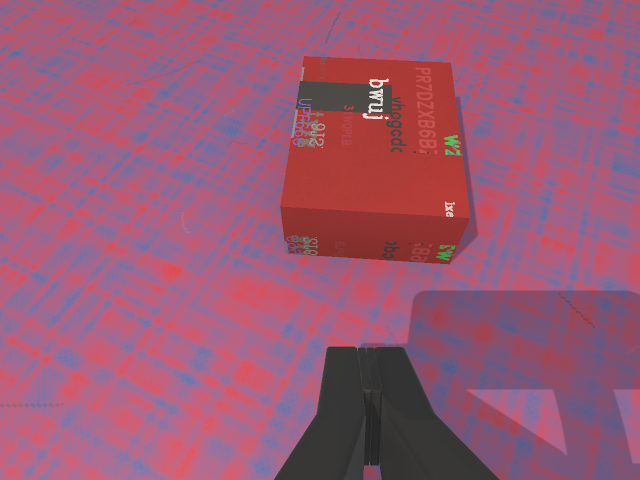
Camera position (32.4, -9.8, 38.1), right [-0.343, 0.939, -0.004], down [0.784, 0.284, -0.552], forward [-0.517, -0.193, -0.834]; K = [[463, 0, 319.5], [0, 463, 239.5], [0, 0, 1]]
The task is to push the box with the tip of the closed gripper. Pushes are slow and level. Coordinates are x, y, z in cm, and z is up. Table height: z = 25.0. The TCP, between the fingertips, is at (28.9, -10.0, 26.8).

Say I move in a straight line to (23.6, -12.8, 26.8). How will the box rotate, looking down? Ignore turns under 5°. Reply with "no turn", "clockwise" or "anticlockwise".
clockwise

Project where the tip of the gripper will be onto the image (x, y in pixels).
(329, 193)

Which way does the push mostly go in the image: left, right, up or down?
up

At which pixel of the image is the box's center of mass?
(372, 153)

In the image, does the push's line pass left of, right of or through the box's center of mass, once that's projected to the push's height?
Left of it
